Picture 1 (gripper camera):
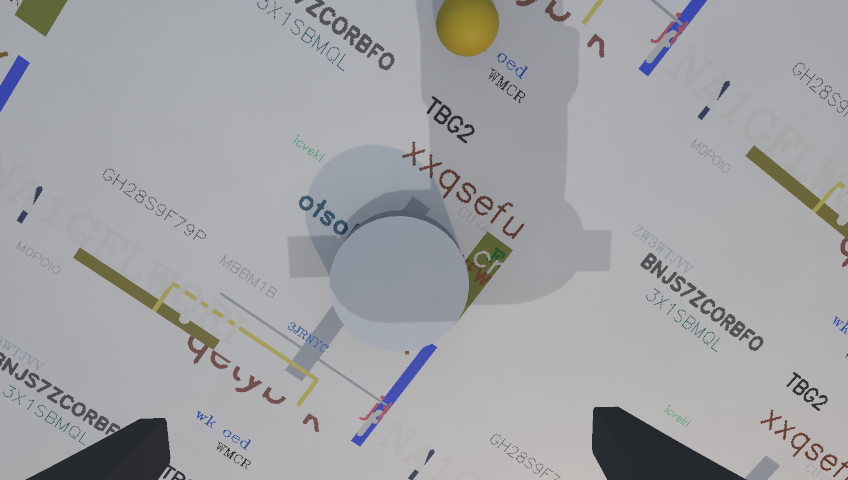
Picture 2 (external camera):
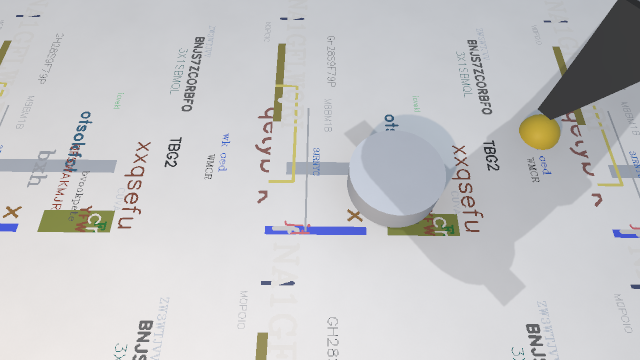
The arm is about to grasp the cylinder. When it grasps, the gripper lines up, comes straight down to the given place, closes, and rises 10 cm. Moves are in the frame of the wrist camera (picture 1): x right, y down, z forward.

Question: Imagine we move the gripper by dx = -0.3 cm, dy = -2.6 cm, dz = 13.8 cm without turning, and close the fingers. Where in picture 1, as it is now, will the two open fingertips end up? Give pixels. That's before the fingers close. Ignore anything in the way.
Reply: (289, 287) and (502, 282)

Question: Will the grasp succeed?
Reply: Yes.

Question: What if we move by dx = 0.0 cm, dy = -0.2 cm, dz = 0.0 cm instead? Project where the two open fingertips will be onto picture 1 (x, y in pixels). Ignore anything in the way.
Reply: (168, 431) and (592, 420)

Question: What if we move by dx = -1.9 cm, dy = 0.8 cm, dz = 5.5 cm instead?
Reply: (187, 404) and (491, 397)

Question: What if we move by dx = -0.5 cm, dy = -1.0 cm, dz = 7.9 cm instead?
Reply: (247, 340) and (518, 334)
